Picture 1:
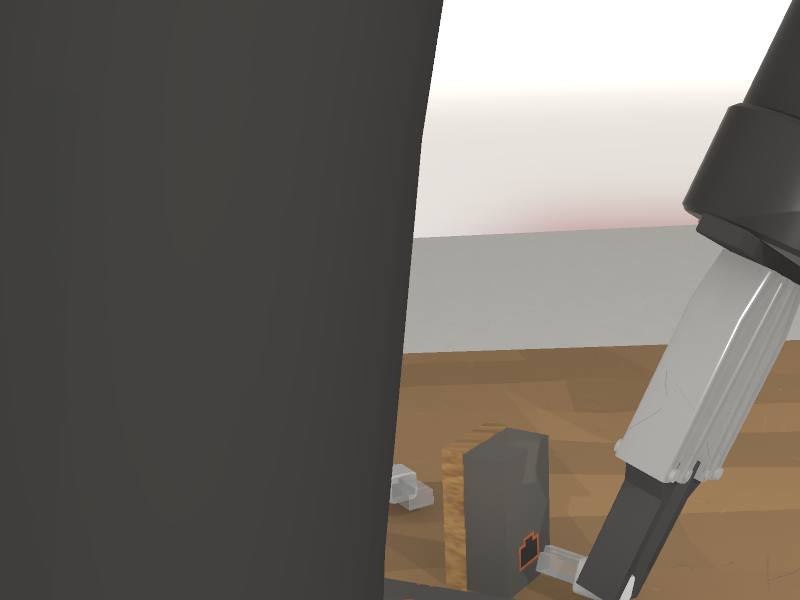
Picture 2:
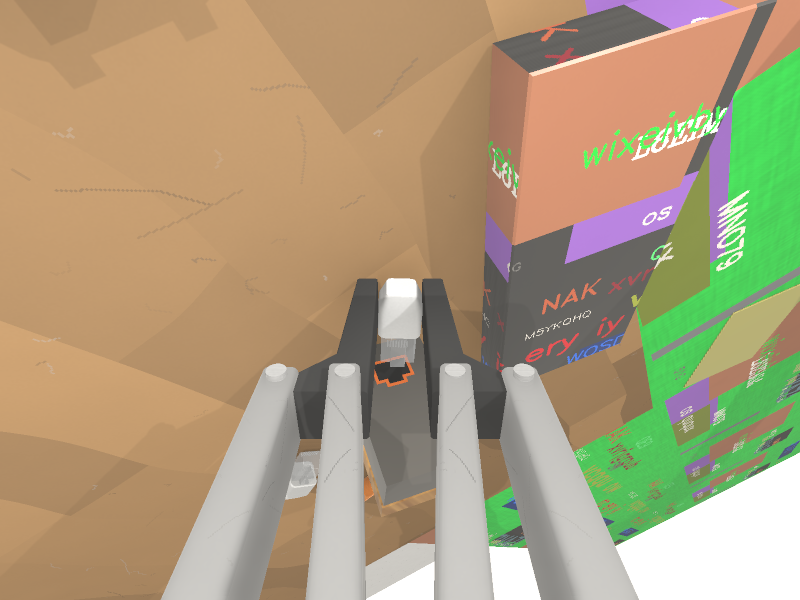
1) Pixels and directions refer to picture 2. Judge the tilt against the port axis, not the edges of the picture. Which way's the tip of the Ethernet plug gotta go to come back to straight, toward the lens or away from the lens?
Away
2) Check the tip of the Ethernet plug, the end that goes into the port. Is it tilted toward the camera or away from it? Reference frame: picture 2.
Toward the camera
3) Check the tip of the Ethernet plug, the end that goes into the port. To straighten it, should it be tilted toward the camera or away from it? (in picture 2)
Away from it
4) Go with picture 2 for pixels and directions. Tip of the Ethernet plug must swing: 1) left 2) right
1
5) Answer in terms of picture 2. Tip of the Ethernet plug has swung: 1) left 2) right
2
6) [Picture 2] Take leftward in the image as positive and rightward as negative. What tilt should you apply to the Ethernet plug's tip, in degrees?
2°
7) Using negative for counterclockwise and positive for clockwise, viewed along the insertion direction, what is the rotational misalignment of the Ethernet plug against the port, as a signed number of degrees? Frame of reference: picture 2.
+20°
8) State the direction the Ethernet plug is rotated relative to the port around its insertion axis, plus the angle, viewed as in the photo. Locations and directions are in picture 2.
clockwise, 20°
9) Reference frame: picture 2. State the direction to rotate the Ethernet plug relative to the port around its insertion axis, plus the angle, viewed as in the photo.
counterclockwise, 20°
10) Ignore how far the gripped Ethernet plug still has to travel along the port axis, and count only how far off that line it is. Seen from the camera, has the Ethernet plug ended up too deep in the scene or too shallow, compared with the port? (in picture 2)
Too deep
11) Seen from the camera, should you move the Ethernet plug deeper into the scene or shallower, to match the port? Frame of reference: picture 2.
Shallower
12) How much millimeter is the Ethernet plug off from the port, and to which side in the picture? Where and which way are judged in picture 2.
1 mm to the right
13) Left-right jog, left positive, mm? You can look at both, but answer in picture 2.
1 mm
